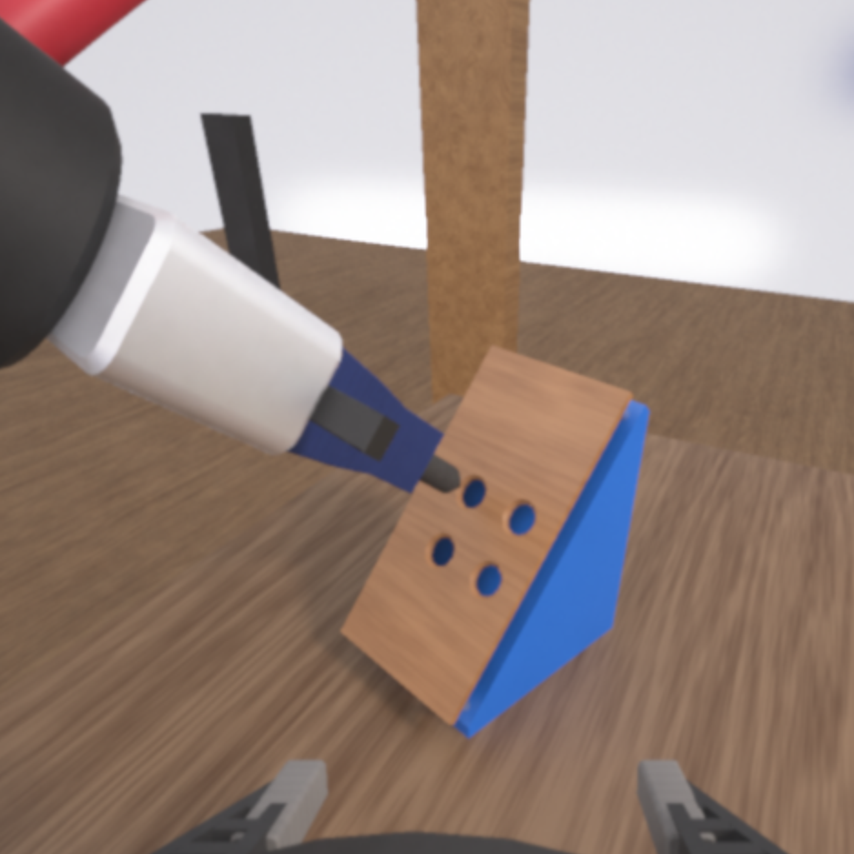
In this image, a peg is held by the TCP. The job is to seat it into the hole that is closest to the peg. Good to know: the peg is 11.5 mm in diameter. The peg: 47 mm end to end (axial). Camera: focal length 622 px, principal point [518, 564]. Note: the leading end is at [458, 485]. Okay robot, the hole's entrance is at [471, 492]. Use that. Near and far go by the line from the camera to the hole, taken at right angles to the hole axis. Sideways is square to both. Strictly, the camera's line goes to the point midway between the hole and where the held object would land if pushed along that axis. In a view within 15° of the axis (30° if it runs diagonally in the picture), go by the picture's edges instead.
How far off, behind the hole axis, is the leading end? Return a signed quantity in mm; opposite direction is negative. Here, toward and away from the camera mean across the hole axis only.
0.0
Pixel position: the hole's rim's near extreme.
[481, 498]
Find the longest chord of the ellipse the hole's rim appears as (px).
31
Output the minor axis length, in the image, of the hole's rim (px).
24
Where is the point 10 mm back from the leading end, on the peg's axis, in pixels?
[443, 476]
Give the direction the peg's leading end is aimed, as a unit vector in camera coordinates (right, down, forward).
[0.50, 0.22, 0.84]
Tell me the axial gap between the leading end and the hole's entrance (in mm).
9.1
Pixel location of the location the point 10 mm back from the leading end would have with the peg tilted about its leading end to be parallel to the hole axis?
[443, 476]
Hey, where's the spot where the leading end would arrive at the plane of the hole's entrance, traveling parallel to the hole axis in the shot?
[471, 492]
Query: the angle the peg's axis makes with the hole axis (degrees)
0.2
